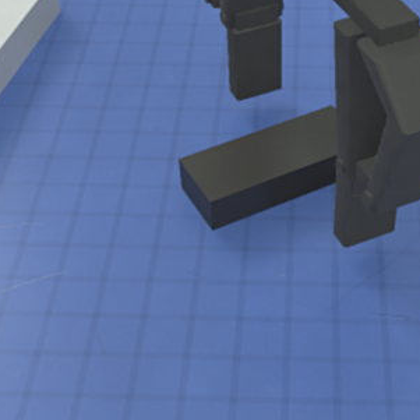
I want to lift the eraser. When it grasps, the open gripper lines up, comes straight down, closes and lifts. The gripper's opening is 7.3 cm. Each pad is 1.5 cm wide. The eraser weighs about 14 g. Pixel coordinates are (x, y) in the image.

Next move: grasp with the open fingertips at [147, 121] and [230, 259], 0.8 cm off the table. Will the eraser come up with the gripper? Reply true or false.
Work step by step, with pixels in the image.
Way in: clear.
The fingers overlap it by 0.5 cm from their tips.
Width at the pads: 2.3 cm
Once gripped, the pads press on it head-on.
Weight: about 14 g
Center of mass: [274, 165], 2.7 cm horizontally from the middle of where it's gripped
The pads can hold that.
Answer: true
